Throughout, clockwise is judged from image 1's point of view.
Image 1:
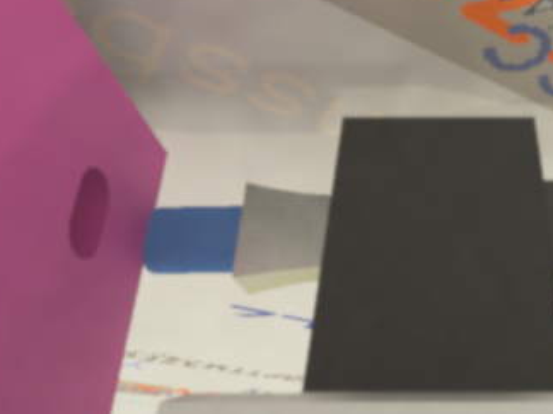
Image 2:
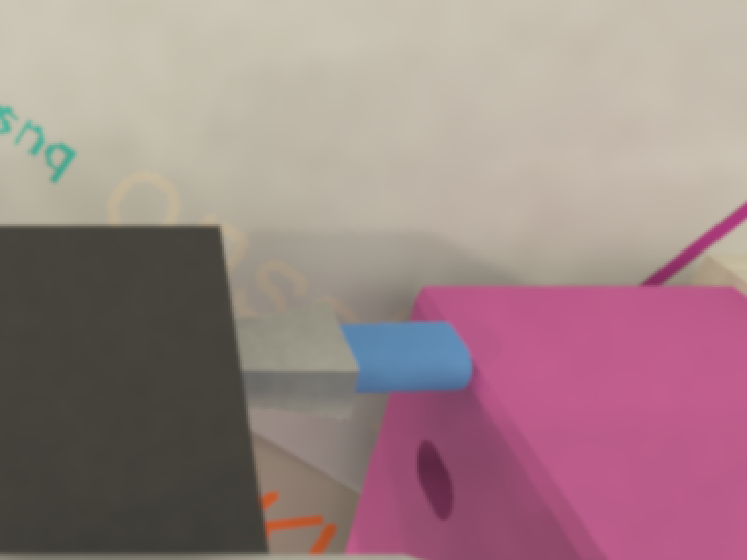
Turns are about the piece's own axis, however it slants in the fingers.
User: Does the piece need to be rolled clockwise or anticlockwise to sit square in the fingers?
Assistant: Clockwise
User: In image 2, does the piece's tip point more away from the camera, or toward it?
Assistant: Away
